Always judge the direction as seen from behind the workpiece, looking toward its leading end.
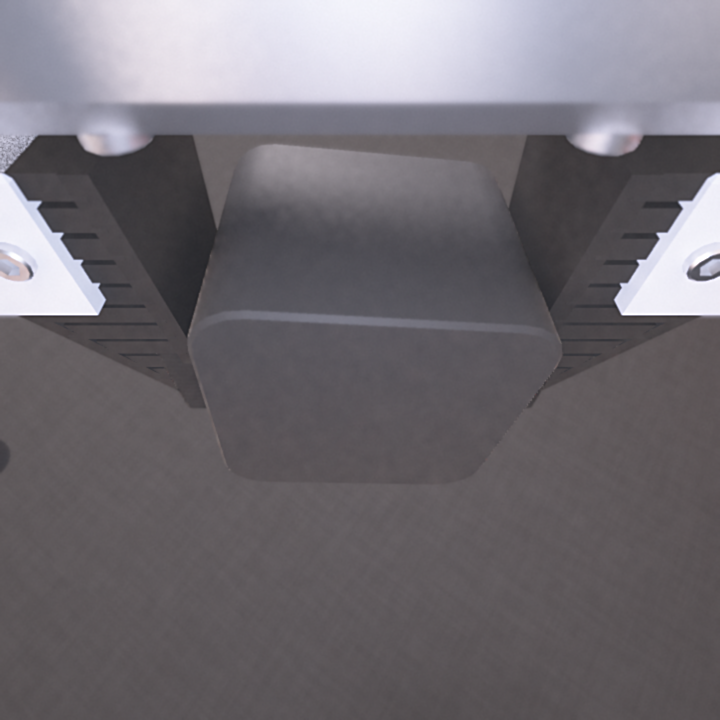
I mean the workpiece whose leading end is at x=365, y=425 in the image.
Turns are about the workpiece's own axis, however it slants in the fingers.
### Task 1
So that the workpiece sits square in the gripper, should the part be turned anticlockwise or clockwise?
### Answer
Clockwise
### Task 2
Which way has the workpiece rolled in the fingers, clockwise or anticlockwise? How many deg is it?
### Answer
Anticlockwise, 6°
